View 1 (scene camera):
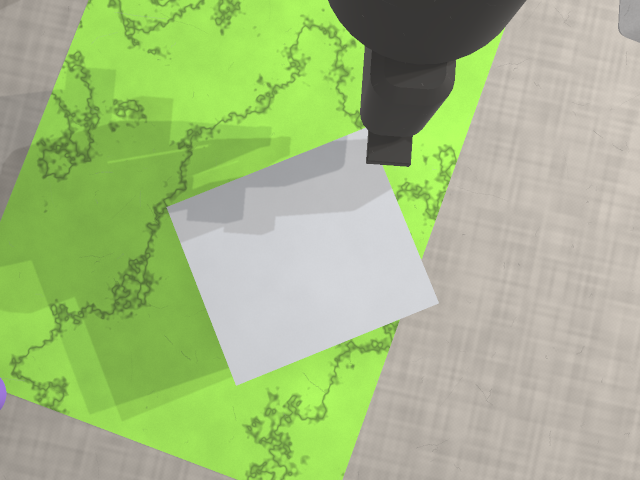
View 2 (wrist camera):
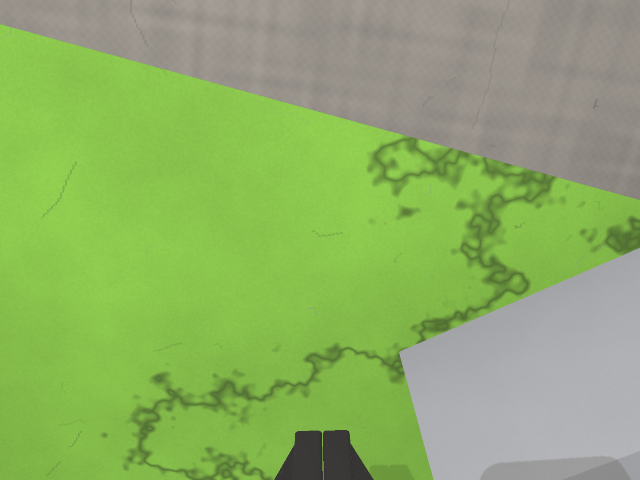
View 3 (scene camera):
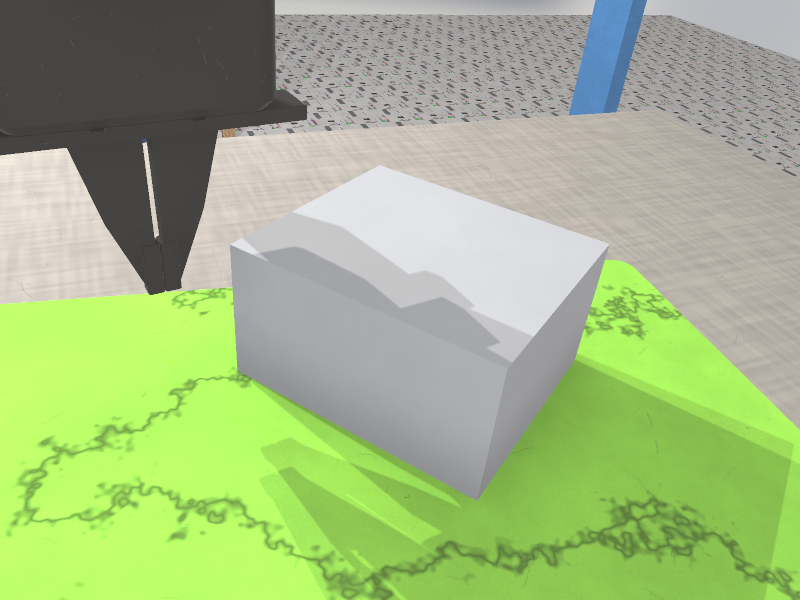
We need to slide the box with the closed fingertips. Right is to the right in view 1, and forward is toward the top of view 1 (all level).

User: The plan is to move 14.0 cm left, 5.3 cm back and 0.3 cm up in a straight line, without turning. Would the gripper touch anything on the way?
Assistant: No
